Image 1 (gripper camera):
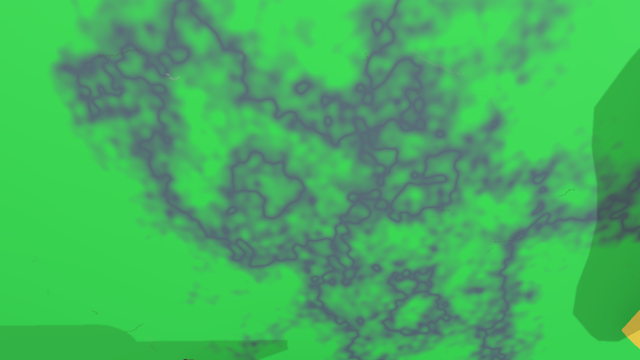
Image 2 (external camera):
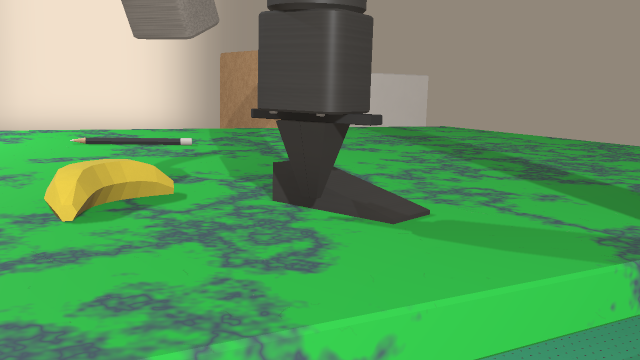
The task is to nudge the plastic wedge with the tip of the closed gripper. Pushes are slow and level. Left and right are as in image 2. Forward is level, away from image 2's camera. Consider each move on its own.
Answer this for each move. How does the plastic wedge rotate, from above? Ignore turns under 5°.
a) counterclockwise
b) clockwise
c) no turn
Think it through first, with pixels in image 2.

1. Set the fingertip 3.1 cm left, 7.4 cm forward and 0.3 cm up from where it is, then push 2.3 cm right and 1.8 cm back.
Center of mass: (333, 191)
Path: (271, 174) to (301, 179)
The line of the push goes through the center of mass.
That leaves almost no lever to turn it.
Answer: c

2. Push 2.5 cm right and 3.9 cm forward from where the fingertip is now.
Center of mass: (333, 191)
Path: (311, 197) to (348, 188)
Looking along the push, its line passes 0.8 cm right of the center of mass.
Pushing on the right turns it counterclockwise.
Answer: a

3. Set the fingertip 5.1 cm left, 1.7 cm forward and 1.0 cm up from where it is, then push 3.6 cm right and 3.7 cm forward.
Center of mass: (333, 191)
Path: (233, 176) to (291, 170)
Looking along the push, its line passes 3.3 cm left of the center of mass.
Pushing on the left turns it clockwise.
Answer: b

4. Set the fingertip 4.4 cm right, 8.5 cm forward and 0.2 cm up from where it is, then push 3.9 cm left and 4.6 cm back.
Center of mass: (333, 191)
Path: (370, 176) to (319, 184)
Looking along the push, its line passes 0.8 cm right of the center of mass.
Pushing on the right turns it counterclockwise.
Answer: a

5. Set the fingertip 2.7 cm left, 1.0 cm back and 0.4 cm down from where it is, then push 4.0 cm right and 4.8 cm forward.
Center of mass: (333, 191)
Path: (267, 205) to (331, 194)
The line of the push goes through the center of mass.
That leaves almost no lever to turn it.
Answer: c

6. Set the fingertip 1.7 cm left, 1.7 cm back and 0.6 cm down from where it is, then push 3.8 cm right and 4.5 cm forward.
Center of mass: (333, 191)
Path: (283, 212) to (343, 200)
Looking along the push, its line passes 1.2 cm right of the center of mass.
Pushing on the right turns it counterclockwise.
Answer: a

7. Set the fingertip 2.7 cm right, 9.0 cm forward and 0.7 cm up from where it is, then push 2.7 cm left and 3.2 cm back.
Center of mass: (333, 191)
Path: (347, 169) to (312, 174)
Looking along the push, its line passes 2.4 cm right of the center of mass.
Pushing on the right turns it counterclockwise.
Answer: a
